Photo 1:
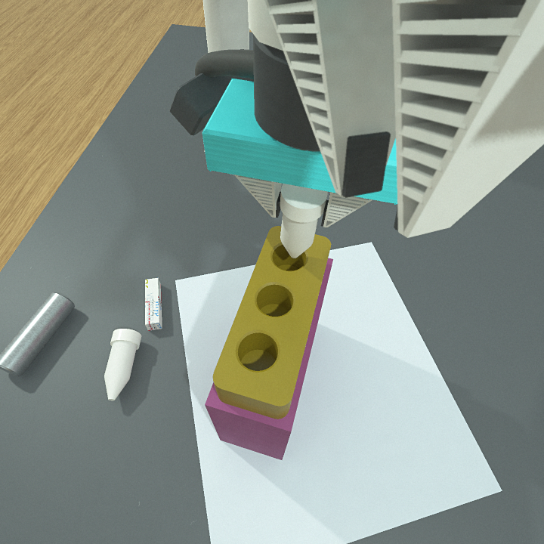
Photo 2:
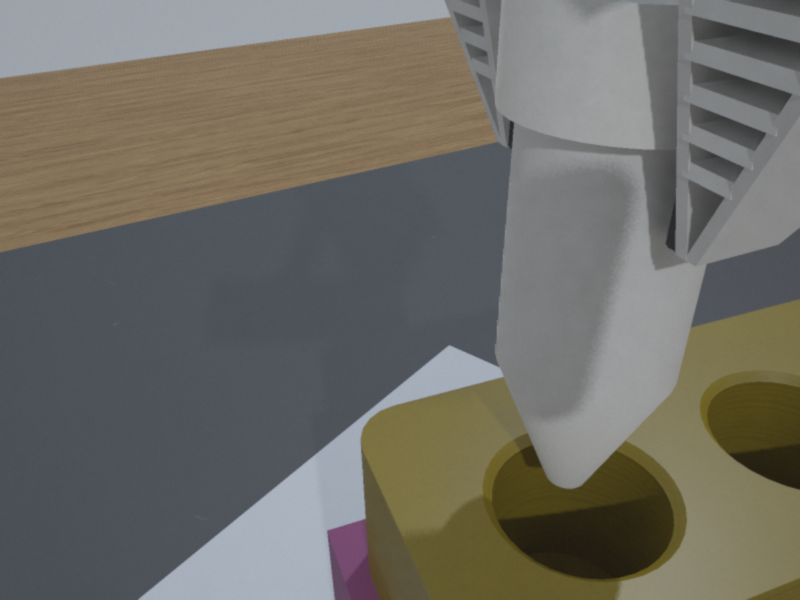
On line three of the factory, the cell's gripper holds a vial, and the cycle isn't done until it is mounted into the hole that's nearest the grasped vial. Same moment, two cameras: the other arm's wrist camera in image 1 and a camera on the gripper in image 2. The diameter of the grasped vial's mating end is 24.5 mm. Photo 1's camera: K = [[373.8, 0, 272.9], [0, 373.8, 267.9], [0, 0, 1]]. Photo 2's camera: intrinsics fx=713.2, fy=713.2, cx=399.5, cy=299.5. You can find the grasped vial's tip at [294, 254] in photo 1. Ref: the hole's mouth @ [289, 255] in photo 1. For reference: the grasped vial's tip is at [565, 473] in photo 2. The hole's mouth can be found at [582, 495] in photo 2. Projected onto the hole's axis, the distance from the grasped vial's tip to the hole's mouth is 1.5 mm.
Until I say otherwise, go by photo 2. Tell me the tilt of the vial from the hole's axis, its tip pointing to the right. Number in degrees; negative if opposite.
0
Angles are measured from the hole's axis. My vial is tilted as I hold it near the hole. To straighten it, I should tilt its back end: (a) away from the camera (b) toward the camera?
b
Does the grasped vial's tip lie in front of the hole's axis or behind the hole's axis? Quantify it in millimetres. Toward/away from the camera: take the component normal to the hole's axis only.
behind, 2 mm
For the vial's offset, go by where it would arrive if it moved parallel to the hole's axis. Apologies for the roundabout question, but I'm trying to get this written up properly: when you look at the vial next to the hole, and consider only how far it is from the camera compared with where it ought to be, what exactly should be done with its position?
Move it closer to the camera
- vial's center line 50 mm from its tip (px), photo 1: [301, 212]
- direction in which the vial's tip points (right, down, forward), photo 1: [-0.05, 0.55, 0.84]
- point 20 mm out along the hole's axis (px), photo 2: [599, 393]
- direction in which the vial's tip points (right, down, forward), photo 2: [0.00, 0.86, 0.52]
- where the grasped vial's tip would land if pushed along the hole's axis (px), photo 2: [564, 480]
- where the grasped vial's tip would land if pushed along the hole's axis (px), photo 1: [294, 256]
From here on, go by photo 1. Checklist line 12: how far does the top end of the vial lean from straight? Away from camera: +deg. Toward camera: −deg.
-2°
